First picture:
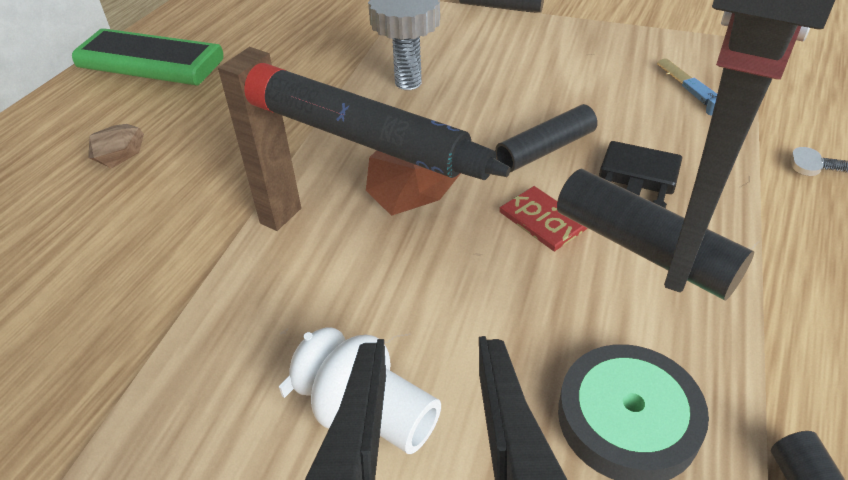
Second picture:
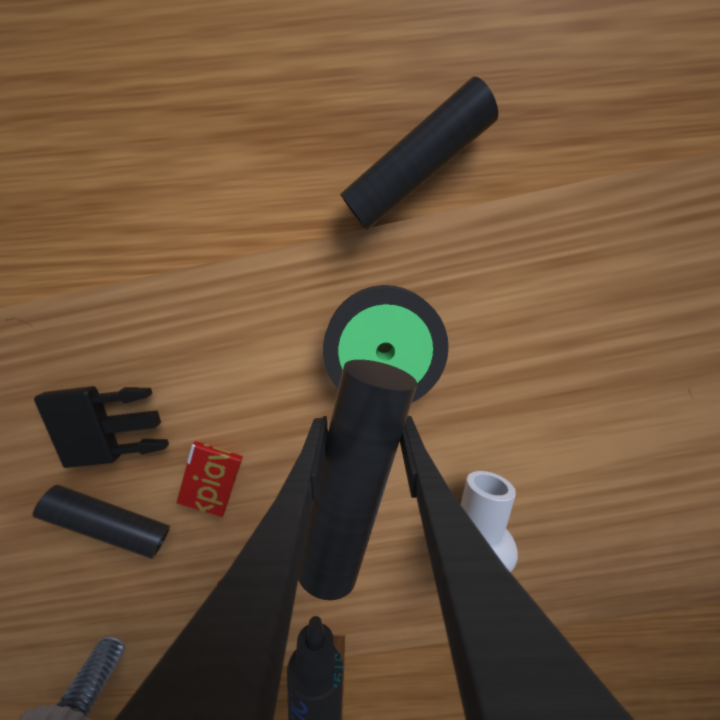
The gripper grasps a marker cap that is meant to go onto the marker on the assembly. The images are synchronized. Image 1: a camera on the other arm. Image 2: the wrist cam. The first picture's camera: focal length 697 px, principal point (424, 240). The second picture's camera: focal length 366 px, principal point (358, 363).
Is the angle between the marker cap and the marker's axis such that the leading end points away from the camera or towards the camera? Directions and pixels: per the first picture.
away

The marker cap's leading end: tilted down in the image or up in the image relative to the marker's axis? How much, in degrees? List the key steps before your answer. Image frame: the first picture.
Leading end at (570, 191)
50 mm back along its center line: (721, 267)
If it were straight, that would be at (733, 248)
The difference has a component of 21.6 px down in the image
At about 3.57 px/mm, that's 21.6 / 3.57 = 6.1 mm
Its tail end leans asin(6.1 / 50) = 7° that way, so its leading end points up in the image
Answer: 7° up

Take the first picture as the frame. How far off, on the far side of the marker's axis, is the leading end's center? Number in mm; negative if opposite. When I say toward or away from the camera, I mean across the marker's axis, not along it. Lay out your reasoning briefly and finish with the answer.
The first picture: leading end at (570, 191), marker at (508, 172)
The second picture: leading end at (326, 572), marker at (315, 621)
Let g be the gap along the axis, d the offset away from the first picture's camera, and s the offset downward in the first picture
s ≈ -1.0 mm
In the first picture it looks 20.4 mm out along the axis: 0.95 g + 0.31 d = 20.4
In the second picture it looks 2.8 mm across the axis (right is positive): -0.67 d + 0.75 s = 2.8
Solving: g = 23.2 mm, d = -5.3 mm
Answer: -5.3
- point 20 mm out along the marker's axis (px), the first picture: (563, 191)
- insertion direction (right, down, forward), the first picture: [-0.85, -0.35, 0.39]
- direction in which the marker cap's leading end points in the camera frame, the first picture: [-0.74, -0.46, 0.50]
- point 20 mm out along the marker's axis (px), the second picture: (315, 567)
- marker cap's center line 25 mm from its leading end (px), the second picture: (348, 492)
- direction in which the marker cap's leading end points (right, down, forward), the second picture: [-0.23, 0.92, 0.31]
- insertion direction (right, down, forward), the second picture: [-0.04, 0.95, 0.31]
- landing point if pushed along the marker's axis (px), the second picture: (325, 637)
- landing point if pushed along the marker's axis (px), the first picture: (504, 167)

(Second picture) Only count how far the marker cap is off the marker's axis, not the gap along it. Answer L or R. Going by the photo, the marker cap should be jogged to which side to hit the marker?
L

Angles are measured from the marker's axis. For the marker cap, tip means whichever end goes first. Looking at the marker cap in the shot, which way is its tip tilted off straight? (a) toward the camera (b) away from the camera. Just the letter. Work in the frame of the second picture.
b

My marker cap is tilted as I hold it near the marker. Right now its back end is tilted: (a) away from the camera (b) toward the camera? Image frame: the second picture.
b
